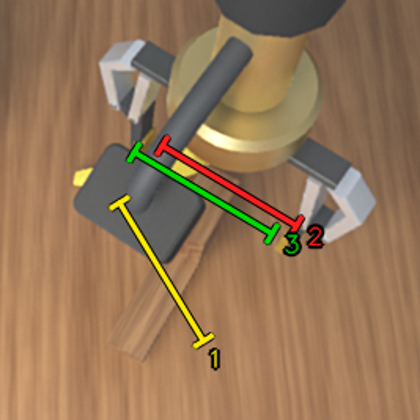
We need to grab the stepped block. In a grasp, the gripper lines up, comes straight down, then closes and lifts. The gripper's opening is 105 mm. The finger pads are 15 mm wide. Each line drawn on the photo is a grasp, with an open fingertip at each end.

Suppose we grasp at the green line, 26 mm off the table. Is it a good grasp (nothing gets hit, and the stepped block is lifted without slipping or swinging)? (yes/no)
yes
